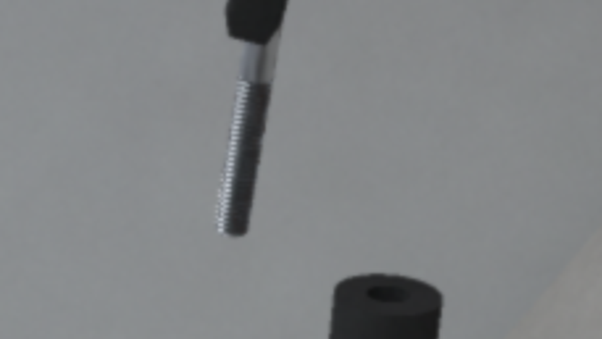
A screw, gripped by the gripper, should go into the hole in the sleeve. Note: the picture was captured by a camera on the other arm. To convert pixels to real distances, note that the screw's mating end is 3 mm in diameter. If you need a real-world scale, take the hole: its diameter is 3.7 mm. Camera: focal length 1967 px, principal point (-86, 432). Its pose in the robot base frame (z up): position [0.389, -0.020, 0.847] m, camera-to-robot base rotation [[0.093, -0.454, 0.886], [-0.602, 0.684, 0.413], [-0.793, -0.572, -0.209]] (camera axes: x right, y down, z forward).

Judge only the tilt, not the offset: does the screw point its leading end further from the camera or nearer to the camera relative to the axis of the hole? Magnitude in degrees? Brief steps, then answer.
If it were straight, the screw would be seen about 69° from end-on
It's seen about 62° from end-on
Its rear end leans 69 - 62 = 7° nearer to the camera, so its leading end points further from the camera
Final answer: 7° further

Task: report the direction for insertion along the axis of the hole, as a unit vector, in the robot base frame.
[0.00, 0.79, -0.61]

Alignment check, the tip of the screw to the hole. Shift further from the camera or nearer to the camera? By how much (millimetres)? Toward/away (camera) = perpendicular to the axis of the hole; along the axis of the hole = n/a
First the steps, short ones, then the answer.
Leading end at (230, 229), hole at (388, 294)
Gap along the axis ≈ 4.7 mm
Pushed straight in, it lands at (227, 280)
Its miss has a component of 2.1 px further from the camera
Scale that way ≈ 4.47 px/mm
Offset = 2.1 / 4.47 = 0.5 mm
Final answer: 0.5 mm nearer

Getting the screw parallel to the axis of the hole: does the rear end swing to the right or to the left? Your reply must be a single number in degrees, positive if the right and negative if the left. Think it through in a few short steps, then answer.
Leading end at (230, 229)
10 mm back along its center line: (248, 123)
If it were straight, that would be at (238, 117)
The difference has a component of 10.3 px to the right
At about 12.2 px/mm, that's 10.3 / 12.2 = 0.8 mm
Its rear end leans asin(0.8 / 10) = 5° that way, so its leading end points to the left
Final answer: -5

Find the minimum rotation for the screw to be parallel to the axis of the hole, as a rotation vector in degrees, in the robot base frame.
[-4, 4, 6]

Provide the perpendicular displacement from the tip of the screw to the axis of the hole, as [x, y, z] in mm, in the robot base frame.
[-2.0, -8.2, -10.7]
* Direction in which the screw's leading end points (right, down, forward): [-0.05, 0.82, 0.57]
